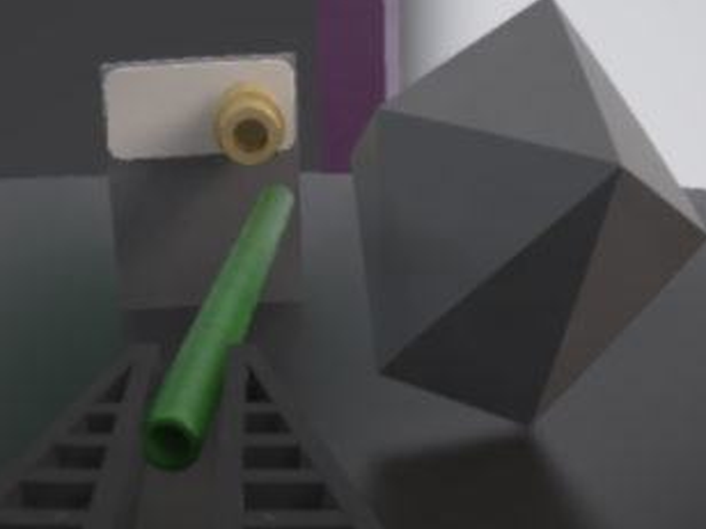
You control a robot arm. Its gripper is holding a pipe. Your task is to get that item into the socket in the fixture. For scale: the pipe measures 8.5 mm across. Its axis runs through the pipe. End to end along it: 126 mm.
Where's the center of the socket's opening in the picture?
[250, 136]
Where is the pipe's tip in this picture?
[276, 201]
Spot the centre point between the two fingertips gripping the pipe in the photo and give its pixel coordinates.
[194, 366]
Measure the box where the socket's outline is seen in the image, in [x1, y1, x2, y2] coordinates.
[232, 118, 268, 153]
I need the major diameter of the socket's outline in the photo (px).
36
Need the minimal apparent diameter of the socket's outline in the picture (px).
35
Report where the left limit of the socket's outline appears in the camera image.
[232, 136]
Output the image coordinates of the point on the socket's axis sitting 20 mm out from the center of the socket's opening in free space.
[251, 148]
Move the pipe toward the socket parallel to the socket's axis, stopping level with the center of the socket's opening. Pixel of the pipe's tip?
[276, 199]
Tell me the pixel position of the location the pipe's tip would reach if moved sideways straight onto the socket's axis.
[250, 137]
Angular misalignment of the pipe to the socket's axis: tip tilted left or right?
Right
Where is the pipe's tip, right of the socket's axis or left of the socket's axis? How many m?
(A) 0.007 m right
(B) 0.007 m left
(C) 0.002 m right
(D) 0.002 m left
A
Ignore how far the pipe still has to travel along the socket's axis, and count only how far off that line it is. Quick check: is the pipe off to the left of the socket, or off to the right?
It's off to the right.
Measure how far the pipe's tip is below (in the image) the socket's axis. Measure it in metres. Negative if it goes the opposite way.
0.016
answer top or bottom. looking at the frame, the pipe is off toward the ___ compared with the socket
bottom
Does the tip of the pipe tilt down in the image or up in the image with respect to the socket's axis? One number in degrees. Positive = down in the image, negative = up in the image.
-2
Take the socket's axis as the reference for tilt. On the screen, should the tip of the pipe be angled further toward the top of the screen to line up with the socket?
No
